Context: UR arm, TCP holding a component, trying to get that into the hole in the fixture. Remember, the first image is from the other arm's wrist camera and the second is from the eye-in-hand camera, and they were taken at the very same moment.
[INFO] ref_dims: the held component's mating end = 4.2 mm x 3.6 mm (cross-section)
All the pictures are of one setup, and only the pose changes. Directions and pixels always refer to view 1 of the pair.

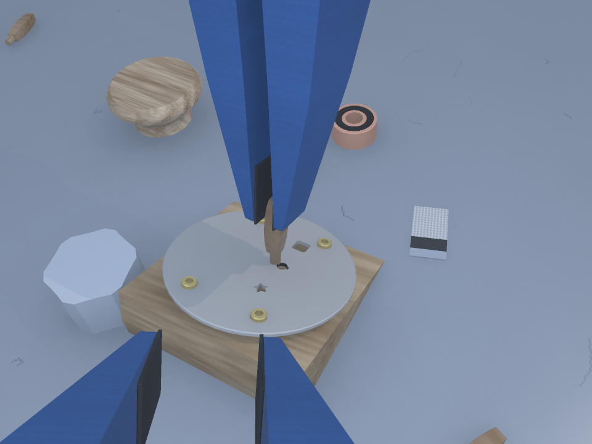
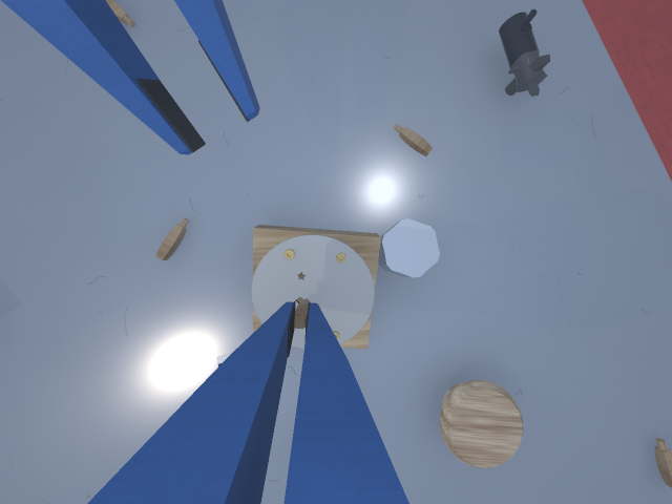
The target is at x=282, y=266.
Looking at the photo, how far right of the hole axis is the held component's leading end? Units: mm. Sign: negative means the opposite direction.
-3.0
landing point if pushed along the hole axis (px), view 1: x=274, y=262

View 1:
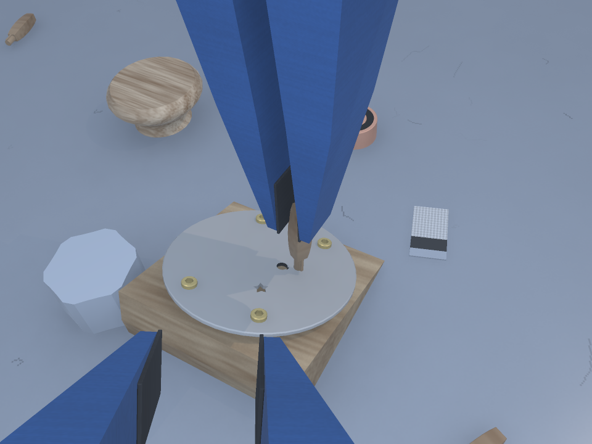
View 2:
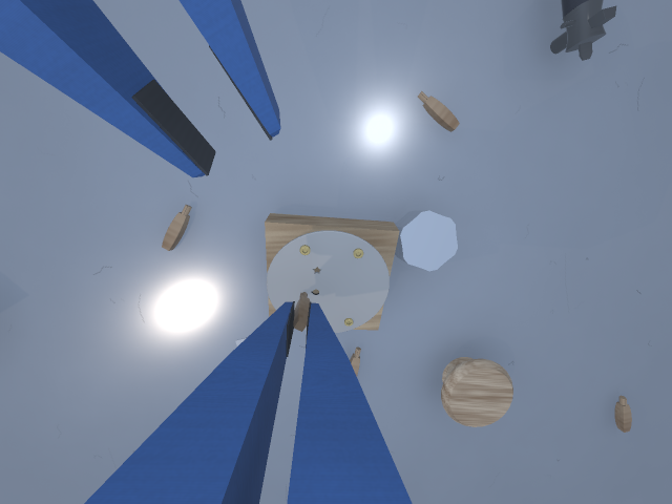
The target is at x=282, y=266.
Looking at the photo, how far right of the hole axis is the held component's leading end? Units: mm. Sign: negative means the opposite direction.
6.1
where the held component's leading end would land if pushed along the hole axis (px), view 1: x=297, y=272

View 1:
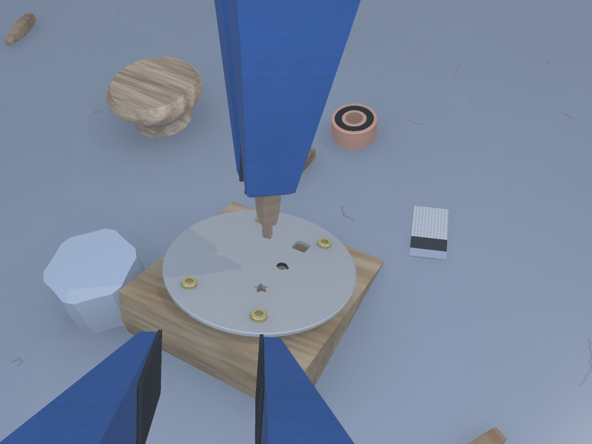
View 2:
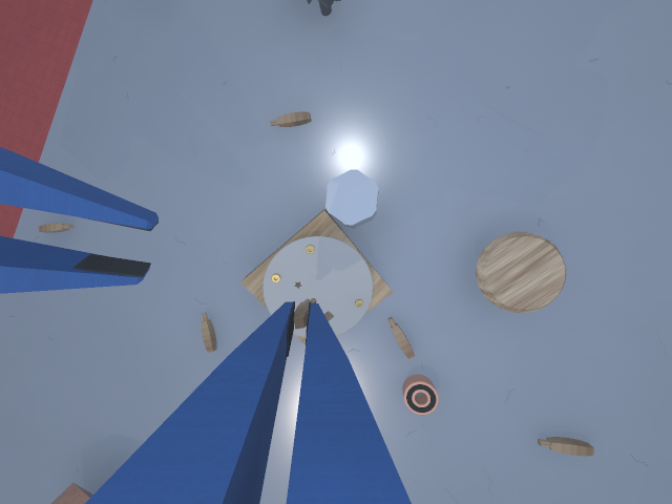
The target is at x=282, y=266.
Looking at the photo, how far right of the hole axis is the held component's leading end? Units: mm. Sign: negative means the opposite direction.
-6.3
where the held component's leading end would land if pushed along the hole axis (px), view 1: x=264, y=274
